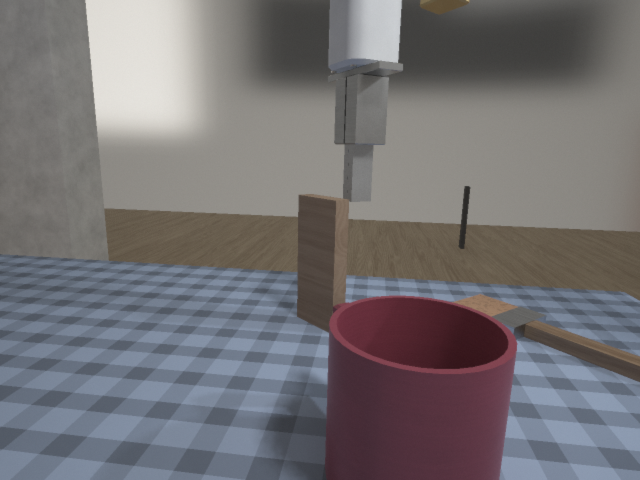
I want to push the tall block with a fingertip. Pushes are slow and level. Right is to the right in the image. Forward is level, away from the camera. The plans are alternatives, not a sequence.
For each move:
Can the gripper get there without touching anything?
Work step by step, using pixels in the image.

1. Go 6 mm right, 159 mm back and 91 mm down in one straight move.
Path of the gripper's tip: (356, 200) to (383, 383)
Height above the table: 115 mm to 24 mm
After 33 mm, a finger hits the tall block at (349, 199).
Answer: No.

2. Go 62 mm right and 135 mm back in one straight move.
Path of the gripper's tip: (356, 200) to (477, 230)
Height above the table: 115 mm to 115 mm
Nothing is in the way.
Answer: Yes.

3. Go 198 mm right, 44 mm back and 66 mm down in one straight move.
Path of the gripper's tip: (356, 200) to (588, 288)
Height above the table: 115 mm to 49 mm
Nothing is in the way.
Answer: Yes.

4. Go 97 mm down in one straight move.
Path of the gripper's tip: (356, 200) to (352, 300)
Height above the table: 115 mm to 18 mm
Nothing is in the way.
Answer: Yes.
